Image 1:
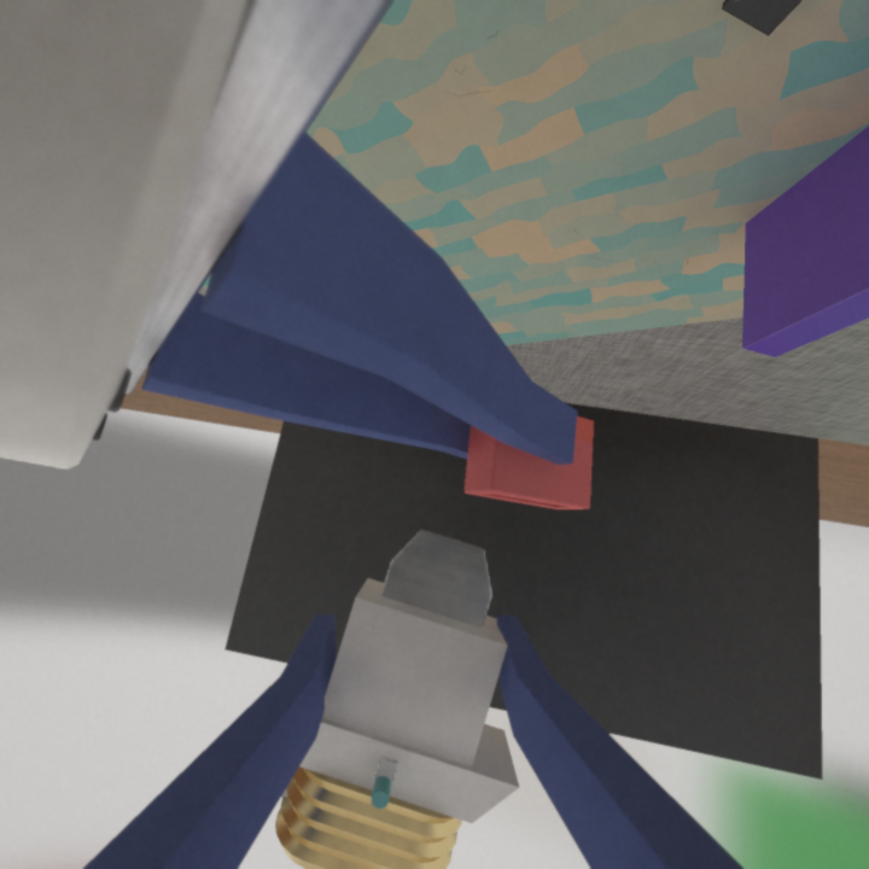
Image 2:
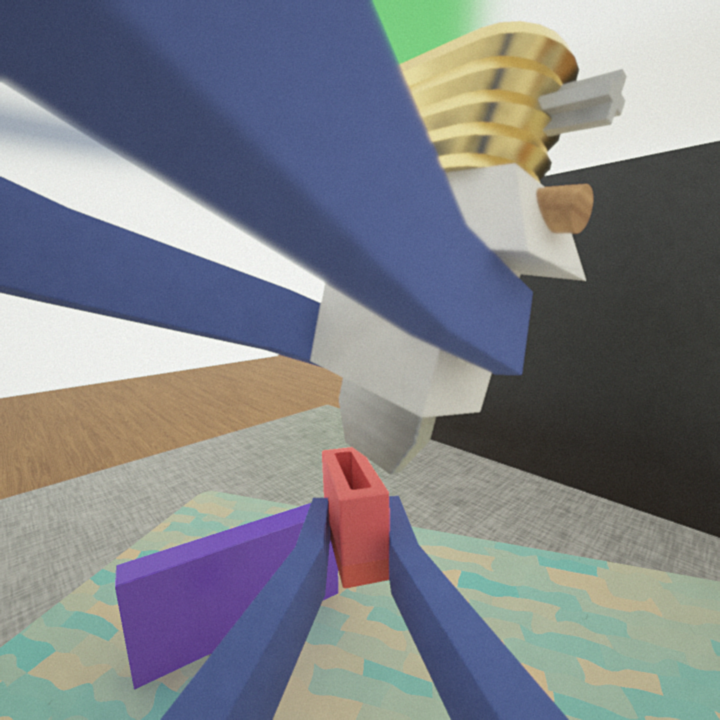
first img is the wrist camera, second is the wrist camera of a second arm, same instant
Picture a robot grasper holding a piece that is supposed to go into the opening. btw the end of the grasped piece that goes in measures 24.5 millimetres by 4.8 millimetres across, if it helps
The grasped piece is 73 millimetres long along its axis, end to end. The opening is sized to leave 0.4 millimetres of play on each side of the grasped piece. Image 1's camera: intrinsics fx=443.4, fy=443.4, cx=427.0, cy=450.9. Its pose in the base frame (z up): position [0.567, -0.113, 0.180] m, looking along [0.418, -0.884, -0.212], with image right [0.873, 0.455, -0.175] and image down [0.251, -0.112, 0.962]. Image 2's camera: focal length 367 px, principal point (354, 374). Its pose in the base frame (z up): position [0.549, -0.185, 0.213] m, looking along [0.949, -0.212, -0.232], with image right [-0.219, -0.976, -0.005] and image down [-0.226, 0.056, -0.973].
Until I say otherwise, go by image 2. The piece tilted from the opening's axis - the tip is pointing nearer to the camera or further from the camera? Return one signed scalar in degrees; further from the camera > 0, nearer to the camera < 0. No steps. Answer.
3

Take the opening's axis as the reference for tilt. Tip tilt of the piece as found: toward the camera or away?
As found, the tip is tilted 3° away from the camera.

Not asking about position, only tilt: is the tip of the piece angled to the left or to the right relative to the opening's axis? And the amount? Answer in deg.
left, 13°

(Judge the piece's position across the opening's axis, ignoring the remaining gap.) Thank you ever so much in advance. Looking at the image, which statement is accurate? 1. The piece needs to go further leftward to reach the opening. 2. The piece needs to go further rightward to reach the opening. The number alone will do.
1

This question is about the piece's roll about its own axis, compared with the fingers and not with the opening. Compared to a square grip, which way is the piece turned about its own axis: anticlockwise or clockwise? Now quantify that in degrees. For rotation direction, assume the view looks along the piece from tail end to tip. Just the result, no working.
anticlockwise, 2°

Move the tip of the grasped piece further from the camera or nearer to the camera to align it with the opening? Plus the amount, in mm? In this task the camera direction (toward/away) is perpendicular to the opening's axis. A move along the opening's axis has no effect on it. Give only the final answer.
further, 20.7 mm

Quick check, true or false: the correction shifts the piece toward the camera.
False

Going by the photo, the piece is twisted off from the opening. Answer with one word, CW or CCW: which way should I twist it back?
CW

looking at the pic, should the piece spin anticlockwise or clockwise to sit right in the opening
clockwise
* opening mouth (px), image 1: (527, 501)
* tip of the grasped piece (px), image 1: (452, 539)
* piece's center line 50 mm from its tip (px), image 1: (389, 748)
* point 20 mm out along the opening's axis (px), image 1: (522, 580)
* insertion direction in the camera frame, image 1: [0.11, -0.97, 0.19]
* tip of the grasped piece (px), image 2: (370, 456)
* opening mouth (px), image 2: (350, 468)
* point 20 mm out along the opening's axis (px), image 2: (348, 399)
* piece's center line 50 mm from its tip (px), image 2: (426, 218)
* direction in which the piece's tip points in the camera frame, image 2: [-0.20, 0.96, 0.22]
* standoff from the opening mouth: 12.0 mm
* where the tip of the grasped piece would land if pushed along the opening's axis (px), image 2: (372, 506)
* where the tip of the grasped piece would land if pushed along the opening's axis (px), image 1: (457, 489)
